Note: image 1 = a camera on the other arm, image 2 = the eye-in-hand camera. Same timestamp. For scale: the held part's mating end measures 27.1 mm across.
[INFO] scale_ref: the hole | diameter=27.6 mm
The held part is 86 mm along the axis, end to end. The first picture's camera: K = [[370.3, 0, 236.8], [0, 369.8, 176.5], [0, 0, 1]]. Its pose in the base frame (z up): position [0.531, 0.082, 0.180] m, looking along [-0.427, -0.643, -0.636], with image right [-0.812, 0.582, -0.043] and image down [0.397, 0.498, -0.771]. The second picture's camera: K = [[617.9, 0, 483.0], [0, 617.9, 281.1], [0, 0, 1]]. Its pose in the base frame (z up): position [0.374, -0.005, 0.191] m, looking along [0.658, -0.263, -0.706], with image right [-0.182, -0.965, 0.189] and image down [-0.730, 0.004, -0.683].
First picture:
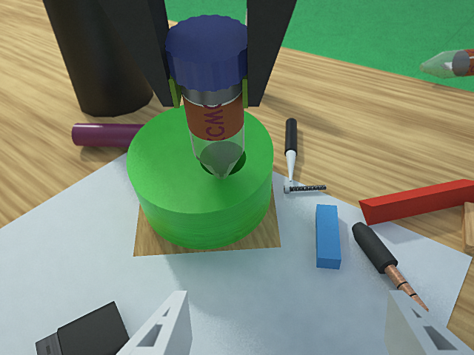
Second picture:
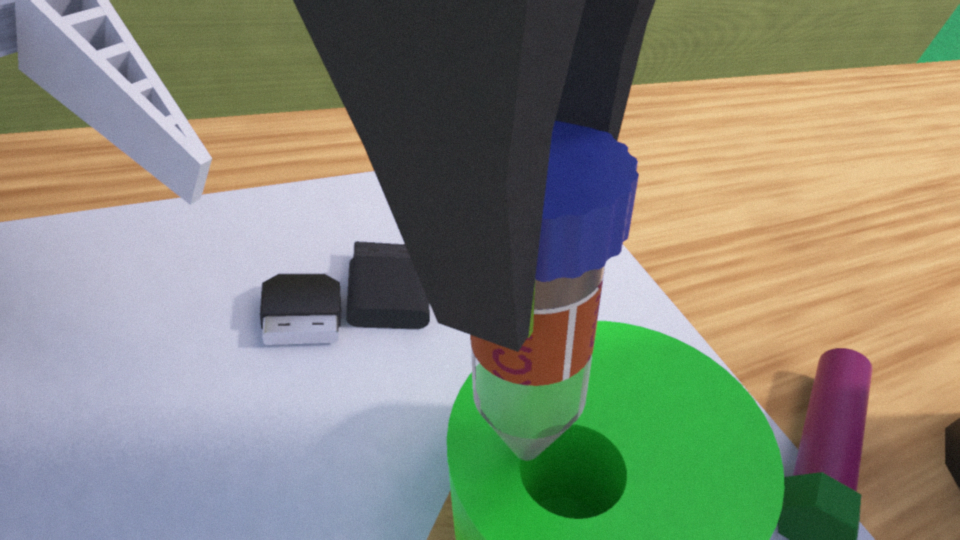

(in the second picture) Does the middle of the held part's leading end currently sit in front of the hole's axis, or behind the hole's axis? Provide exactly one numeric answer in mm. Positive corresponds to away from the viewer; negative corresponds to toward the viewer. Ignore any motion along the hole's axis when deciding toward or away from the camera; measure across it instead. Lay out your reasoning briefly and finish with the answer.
The second picture: leading end at (526, 449), hole at (572, 468)
The first picture: leading end at (221, 174), hole at (222, 157)
Let g be the gap along the axis, d the offset away from the second picture's camera, and s the offset to the right in the second picture
s ≈ -12.4 mm
In the second picture it looks 2.6 mm out along the axis: 0.54 g + 0.84 d + 0.06 s = 2.6
In the first picture it looks -9.7 mm out along the axis: 0.65 g - 0.14 d + 0.75 s = -9.7
Solving: g = 0.2 mm, d = 3.8 mm
Answer: 3.8
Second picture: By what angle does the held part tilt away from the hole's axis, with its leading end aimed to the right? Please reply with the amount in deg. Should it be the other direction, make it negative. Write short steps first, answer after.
Leading end at (526, 449)
30 mm back along its center line: (530, 375)
If it were straight, that would be at (530, 375)
The difference has a component of 0.0 px to the left
At about 4.3 px/mm, that's 0.0 / 4.3 = 0.0 mm
Its back end leans asin(0.0 / 30) = 0° that way
Answer: 0
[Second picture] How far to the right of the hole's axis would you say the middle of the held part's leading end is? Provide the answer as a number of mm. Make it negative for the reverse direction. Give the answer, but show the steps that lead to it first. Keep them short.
Leading end at (526, 449), hole at (572, 468)
Gap along the axis ≈ 0.2 mm
Pushed straight in, it lands at (526, 449)
Its miss has a component of 47.7 px to the left
Scale that way ≈ 3.85 px/mm
Offset = 47.7 / 3.85 = 12.4 mm
Answer: -12.4
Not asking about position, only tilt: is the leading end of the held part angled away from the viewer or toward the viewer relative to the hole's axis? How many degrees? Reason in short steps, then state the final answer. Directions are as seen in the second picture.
Leading end at (526, 449)
30 mm back along its center line: (530, 375)
If it were straight, that would be at (530, 375)
The difference has a component of 0.0 px toward the viewer
At about 3.3 px/mm, that's 0.0 / 3.3 = 0.0 mm
Its back end leans asin(0.0 / 30) = 0° that way
Answer: 0°
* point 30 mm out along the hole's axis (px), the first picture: (219, 120)
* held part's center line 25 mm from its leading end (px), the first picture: (218, 145)
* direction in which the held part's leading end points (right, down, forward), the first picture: [0.03, 0.61, 0.79]
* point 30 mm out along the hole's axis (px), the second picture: (582, 394)
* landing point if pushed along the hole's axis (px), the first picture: (221, 175)
